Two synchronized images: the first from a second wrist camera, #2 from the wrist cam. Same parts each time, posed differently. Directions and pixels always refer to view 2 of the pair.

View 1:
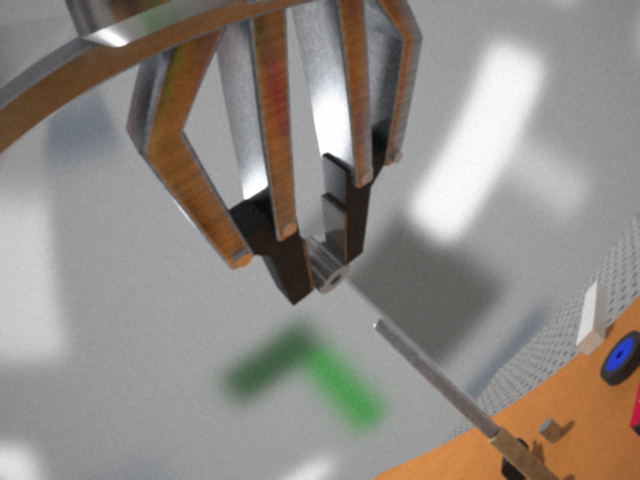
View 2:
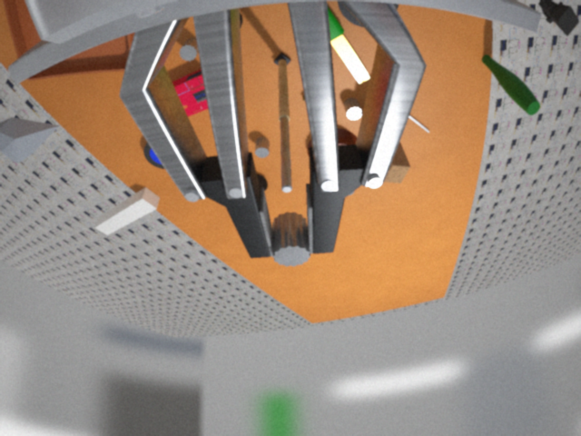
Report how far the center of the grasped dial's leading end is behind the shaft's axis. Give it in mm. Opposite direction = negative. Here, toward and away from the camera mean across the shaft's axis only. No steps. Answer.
-4
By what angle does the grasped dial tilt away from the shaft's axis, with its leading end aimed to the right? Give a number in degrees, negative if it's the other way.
-1

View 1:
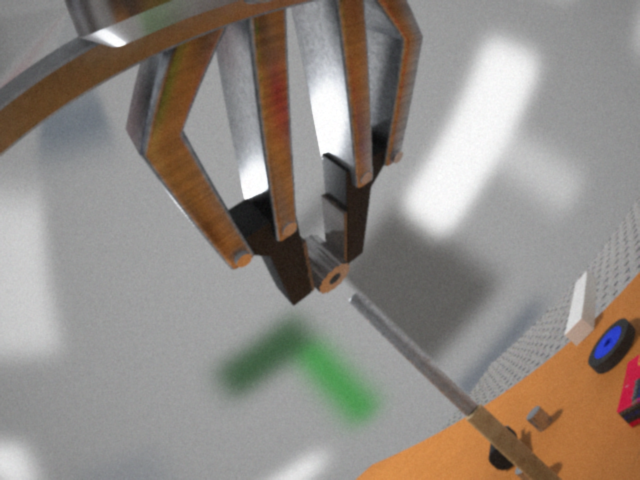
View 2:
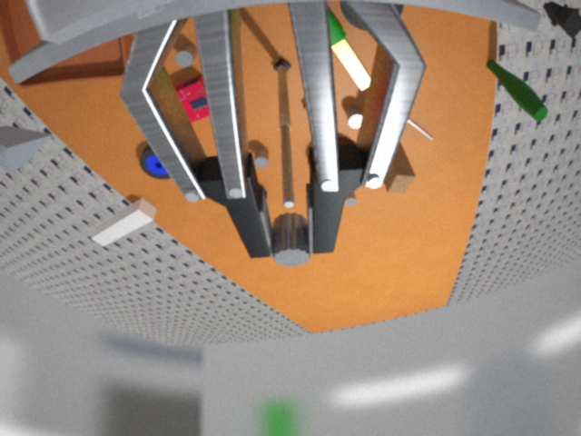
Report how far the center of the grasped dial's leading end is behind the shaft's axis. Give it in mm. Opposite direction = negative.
0
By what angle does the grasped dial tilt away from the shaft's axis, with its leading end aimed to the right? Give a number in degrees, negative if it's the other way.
0
